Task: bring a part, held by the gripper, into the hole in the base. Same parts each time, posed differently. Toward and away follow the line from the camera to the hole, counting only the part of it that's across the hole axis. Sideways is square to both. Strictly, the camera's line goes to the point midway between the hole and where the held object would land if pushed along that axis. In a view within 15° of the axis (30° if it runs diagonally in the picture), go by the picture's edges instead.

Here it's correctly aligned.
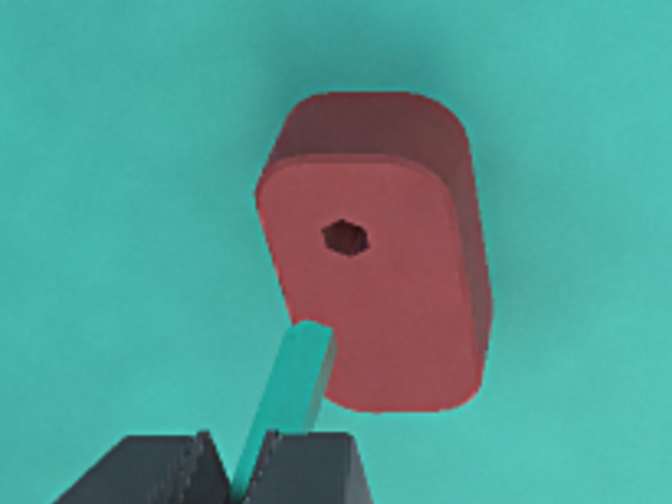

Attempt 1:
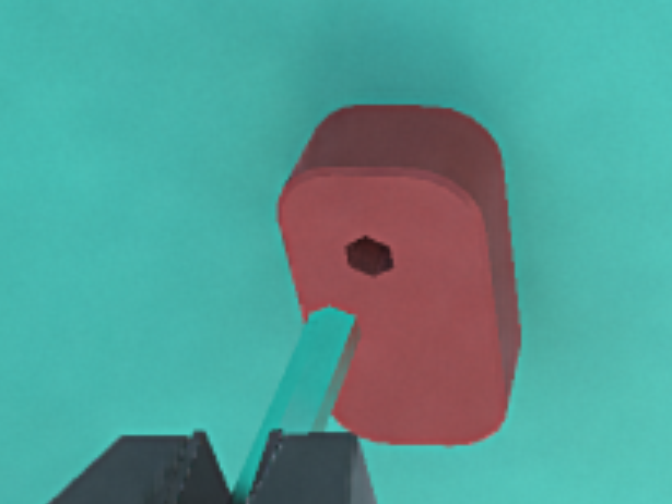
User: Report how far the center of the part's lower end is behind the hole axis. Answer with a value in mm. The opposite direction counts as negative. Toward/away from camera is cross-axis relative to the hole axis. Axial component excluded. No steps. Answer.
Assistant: 1.4

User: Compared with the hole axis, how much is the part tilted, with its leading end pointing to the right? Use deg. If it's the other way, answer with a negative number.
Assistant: 0

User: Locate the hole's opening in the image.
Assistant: (369, 256)

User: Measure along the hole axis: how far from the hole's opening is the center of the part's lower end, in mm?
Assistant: 11.2 mm

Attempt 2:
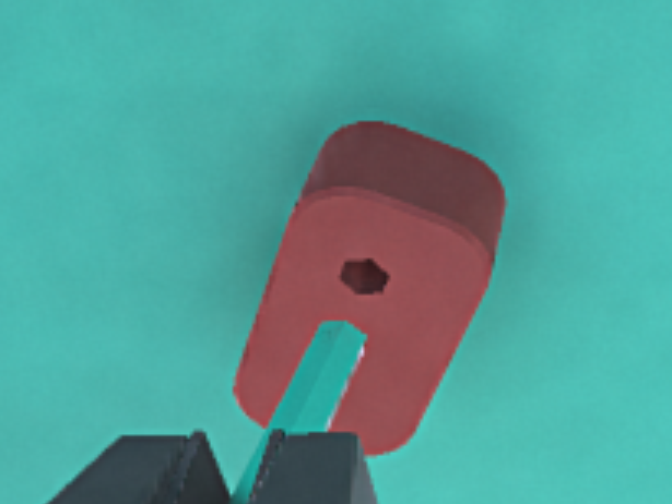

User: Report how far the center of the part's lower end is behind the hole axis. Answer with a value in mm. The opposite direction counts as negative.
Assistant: -0.1

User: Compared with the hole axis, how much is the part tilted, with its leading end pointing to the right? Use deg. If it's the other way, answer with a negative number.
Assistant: 5

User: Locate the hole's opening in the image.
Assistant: (364, 277)

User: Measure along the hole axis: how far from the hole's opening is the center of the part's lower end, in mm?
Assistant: 10.9 mm
